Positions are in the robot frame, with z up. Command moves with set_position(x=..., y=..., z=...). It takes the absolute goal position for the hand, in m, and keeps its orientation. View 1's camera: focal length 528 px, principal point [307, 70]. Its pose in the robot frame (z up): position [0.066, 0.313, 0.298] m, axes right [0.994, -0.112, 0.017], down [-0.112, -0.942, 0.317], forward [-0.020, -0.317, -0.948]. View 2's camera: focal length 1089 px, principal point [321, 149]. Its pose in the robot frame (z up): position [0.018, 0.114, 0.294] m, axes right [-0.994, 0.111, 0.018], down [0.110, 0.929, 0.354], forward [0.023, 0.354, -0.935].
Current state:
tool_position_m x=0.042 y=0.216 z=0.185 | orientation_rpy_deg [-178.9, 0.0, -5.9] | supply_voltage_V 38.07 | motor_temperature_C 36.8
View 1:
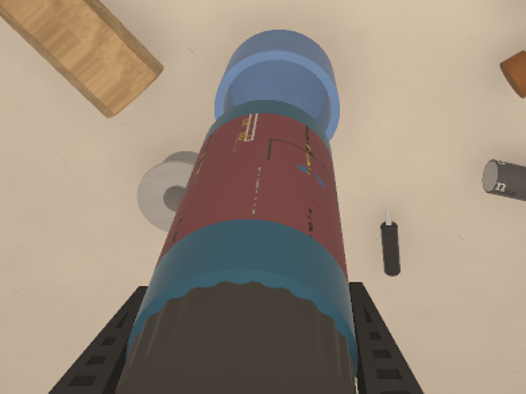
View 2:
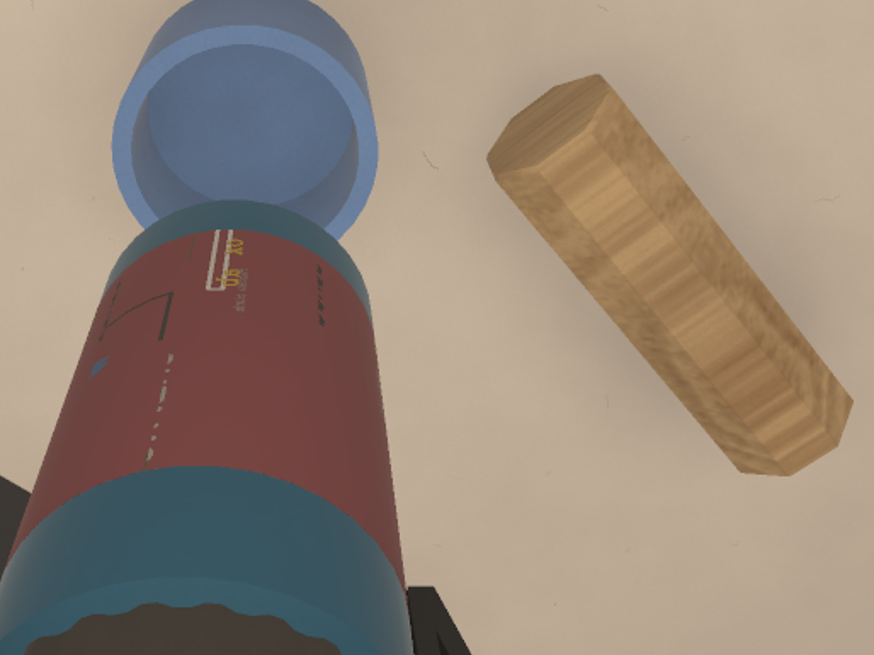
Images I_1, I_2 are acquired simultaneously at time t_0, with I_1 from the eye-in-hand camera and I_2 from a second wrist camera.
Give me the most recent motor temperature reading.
36.8 C
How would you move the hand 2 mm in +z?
set_position(x=0.042, y=0.216, z=0.187)
